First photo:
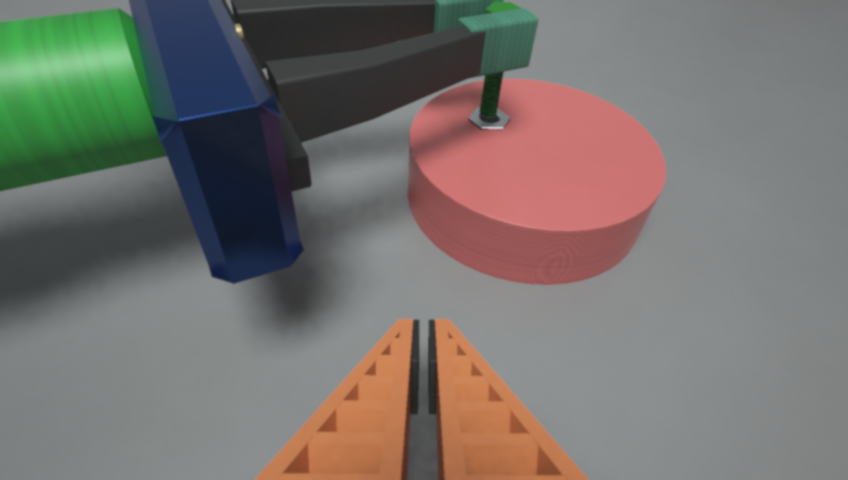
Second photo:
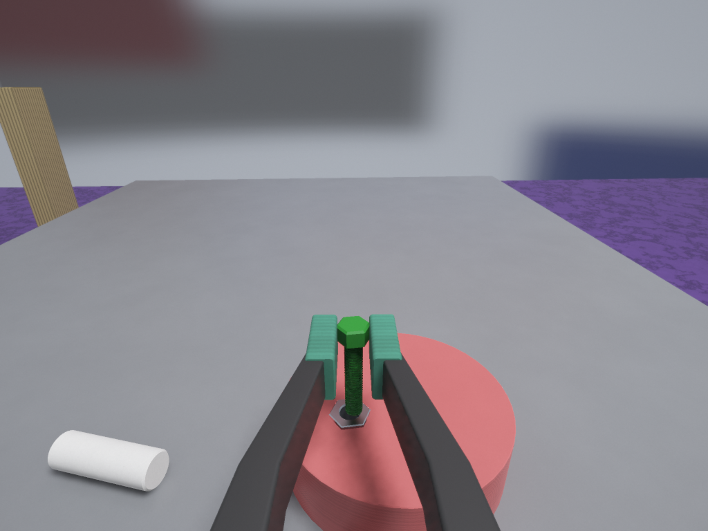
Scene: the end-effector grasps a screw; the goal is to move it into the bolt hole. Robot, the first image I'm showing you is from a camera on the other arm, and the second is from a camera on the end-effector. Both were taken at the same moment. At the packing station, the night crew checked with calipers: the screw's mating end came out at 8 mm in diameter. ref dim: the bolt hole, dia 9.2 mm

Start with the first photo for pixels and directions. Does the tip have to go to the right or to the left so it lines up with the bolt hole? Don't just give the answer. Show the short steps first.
Tip at (487, 112), bolt hole at (489, 116)
Gap along the axis ≈ 3.8 mm
Pushed straight in, it lands at (486, 120)
Its miss has a component of 2.5 px to the left
Scale that way ≈ 2.22 px/mm
Offset = 2.5 / 2.22 = 1.1 mm
So: Right
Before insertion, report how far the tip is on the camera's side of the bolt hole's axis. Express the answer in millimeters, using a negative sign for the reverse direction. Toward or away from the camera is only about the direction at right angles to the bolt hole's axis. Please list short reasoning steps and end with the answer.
The first photo: tip at (487, 112), bolt hole at (489, 116)
The second photo: tip at (353, 409), bolt hole at (349, 411)
Let g be the gap along the axis, d the offset away from the first photo's camera, and s the offset to the right in the first photo
s ≈ -1.1 mm
In the first photo it looks 1.6 mm out along the axis: 0.85 g + 0.52 d = 1.6
In the second photo it looks 1.8 mm across the axis (right is positive): -0.8 d + 0.6 s = 1.8
Solving: g = 3.8 mm, d = -3.1 mm
So: 3.1
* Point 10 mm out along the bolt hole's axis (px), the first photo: (492, 97)
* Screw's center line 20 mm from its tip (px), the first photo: (494, 70)
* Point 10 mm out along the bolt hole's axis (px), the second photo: (349, 394)
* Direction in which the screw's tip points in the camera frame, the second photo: [0.01, 0.91, 0.42]
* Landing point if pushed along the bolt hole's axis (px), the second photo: (353, 415)
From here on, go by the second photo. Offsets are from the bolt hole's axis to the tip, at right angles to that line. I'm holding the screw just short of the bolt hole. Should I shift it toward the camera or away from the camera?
I should shift it away from the camera.
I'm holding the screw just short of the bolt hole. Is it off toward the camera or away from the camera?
It's off toward the camera.
